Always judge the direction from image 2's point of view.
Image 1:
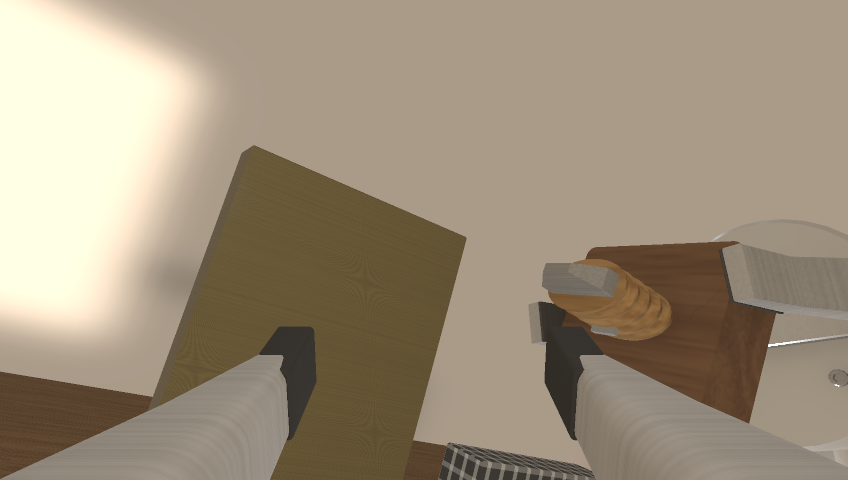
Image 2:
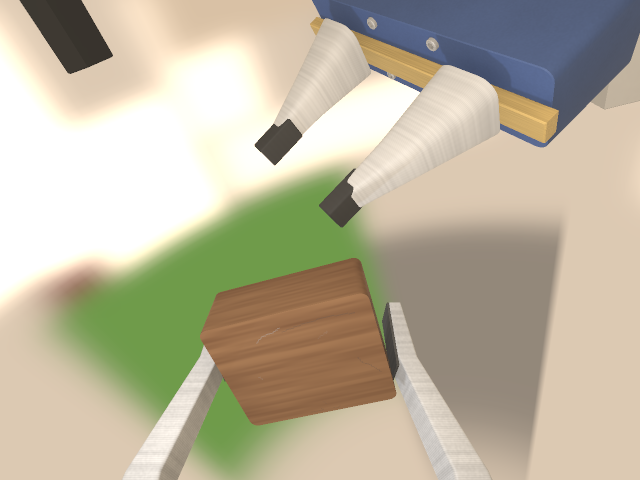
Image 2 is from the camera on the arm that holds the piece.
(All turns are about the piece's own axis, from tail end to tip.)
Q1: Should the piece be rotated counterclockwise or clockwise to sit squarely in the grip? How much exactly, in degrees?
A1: Clockwise, 17°
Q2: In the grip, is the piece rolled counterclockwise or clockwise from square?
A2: Counterclockwise
